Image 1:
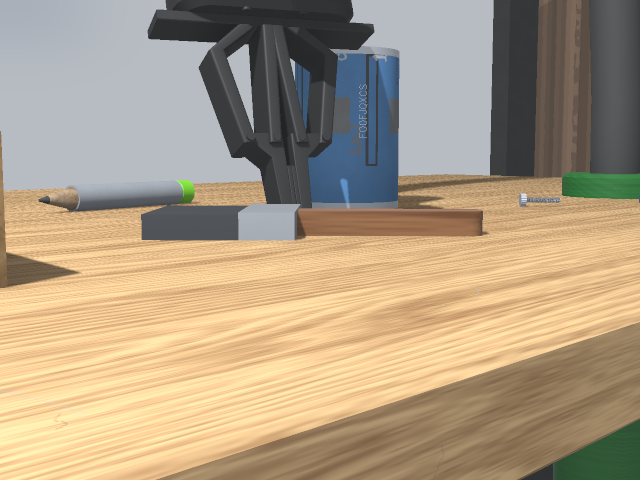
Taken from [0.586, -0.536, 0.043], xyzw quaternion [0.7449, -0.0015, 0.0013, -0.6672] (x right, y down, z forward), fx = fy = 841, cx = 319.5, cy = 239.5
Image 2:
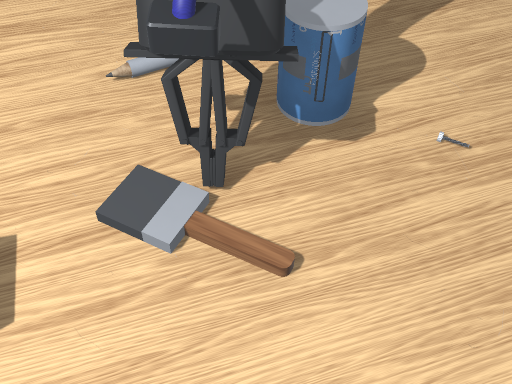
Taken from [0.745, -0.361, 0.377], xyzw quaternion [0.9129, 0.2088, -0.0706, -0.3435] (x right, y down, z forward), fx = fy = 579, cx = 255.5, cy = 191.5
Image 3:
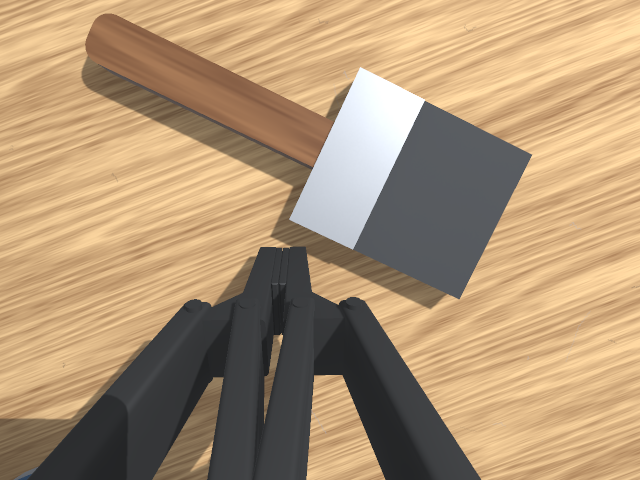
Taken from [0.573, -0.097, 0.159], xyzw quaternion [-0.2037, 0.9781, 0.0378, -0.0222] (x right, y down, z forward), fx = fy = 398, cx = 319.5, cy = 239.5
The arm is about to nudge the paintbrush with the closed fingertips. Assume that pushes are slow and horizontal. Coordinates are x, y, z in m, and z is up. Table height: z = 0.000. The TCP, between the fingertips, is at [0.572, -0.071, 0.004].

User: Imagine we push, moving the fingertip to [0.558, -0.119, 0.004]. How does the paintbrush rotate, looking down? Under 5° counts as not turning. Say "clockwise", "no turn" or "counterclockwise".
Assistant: counterclockwise

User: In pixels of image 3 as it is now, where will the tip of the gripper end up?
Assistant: [368, 170]
